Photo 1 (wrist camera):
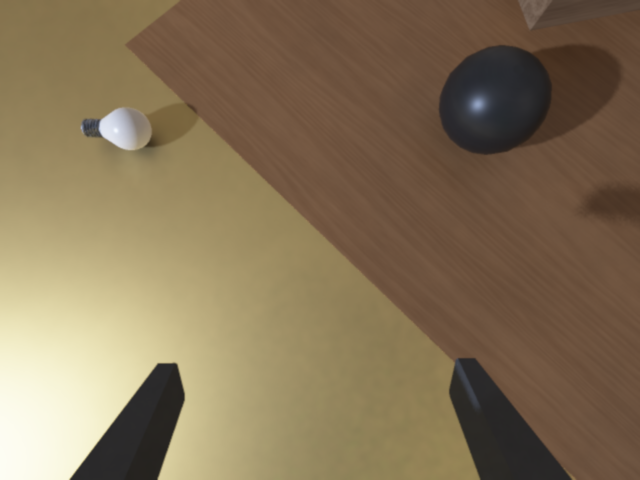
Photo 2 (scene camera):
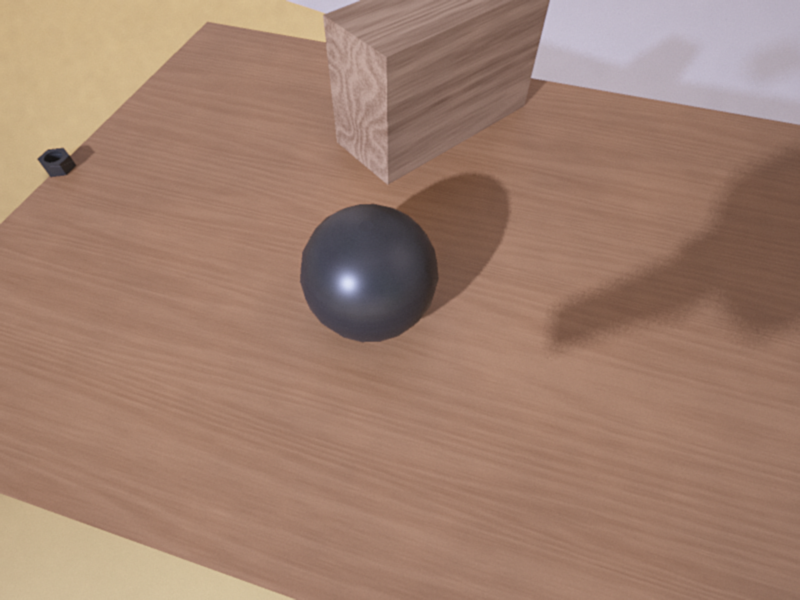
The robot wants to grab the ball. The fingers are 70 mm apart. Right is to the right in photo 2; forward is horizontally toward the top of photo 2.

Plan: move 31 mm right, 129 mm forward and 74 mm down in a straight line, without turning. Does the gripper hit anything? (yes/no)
no
